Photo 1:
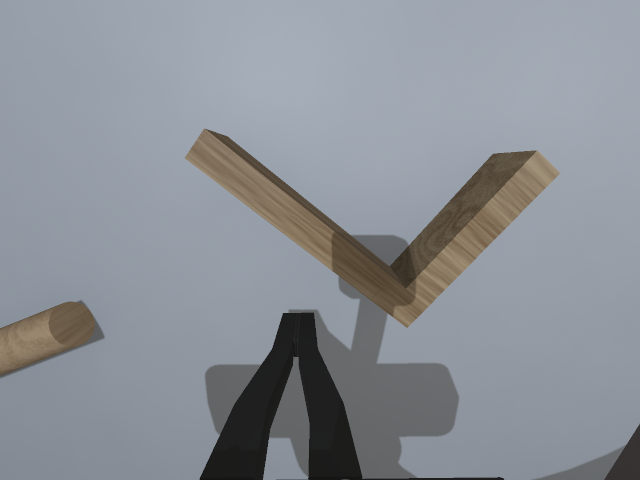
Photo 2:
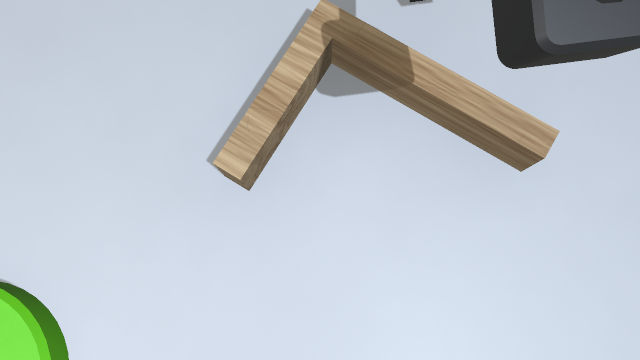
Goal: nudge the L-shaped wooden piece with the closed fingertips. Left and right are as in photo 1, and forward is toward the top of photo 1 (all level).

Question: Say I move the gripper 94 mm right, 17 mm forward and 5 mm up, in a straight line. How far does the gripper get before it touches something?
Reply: About 40 mm

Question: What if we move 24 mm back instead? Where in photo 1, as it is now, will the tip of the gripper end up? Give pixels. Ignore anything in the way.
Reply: [299, 359]

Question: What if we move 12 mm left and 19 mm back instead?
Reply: [277, 350]

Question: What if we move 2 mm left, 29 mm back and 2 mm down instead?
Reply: [296, 365]

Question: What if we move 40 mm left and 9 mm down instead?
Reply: [230, 312]
